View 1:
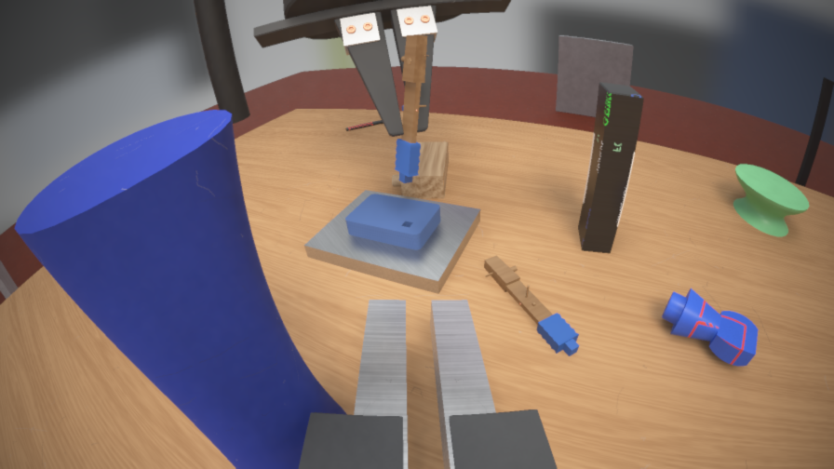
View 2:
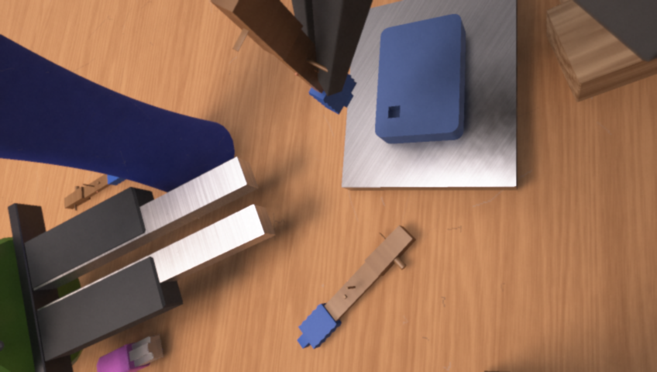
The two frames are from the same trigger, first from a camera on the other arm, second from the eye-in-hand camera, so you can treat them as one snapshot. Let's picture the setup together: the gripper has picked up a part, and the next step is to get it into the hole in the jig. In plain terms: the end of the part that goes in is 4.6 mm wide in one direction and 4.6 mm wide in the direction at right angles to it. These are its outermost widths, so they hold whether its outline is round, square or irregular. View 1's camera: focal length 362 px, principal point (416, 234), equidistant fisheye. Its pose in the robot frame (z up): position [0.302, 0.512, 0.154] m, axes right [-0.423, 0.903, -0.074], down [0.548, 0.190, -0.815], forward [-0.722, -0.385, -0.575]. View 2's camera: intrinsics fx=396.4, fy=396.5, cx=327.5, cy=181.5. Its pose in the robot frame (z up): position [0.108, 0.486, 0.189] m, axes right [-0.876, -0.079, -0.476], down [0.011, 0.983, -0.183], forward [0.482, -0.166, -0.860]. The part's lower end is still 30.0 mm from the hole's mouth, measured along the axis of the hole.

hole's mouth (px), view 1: (407, 224)
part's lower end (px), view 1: (405, 181)
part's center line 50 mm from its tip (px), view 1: (413, 76)
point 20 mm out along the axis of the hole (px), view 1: (403, 191)
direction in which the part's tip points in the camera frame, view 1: [-0.08, 0.87, 0.48]
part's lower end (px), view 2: (344, 99)
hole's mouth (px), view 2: (394, 111)
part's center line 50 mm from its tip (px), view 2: (278, 33)
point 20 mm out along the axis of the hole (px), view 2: (375, 92)
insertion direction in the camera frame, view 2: [0.48, 0.18, 0.86]
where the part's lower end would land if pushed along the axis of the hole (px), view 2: (377, 126)
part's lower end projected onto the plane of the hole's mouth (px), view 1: (410, 232)
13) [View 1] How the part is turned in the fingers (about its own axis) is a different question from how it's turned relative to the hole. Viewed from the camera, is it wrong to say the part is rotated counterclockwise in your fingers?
No
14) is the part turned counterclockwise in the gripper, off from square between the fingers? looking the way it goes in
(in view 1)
yes
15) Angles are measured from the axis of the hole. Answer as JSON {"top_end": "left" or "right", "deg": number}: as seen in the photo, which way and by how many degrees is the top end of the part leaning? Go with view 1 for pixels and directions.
{"top_end": "right", "deg": 9}
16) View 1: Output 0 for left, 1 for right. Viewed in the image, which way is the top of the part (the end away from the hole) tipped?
1
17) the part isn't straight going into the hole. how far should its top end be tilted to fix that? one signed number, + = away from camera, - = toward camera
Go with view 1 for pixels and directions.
-6°
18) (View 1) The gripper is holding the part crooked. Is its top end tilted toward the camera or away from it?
away
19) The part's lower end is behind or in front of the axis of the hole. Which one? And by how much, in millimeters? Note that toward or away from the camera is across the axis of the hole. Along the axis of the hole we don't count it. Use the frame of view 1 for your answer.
in front, 8 mm
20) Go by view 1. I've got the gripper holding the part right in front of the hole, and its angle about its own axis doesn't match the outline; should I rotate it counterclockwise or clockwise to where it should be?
Rotate it 29° counterclockwise.
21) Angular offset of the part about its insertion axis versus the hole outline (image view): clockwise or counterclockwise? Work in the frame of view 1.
clockwise
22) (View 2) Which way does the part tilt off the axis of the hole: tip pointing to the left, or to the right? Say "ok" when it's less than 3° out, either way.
left
